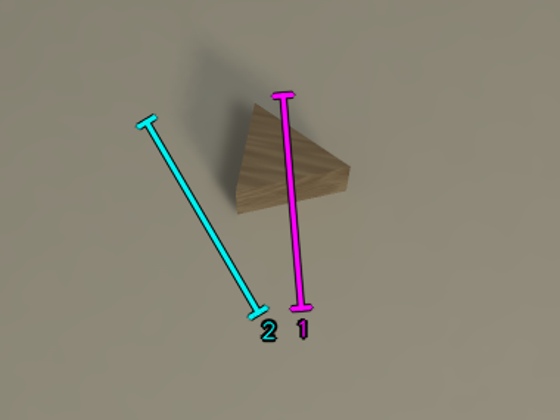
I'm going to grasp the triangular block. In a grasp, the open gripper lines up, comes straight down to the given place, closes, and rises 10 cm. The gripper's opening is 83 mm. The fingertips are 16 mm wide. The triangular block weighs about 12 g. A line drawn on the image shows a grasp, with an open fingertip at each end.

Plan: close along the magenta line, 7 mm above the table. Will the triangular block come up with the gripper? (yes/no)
yes
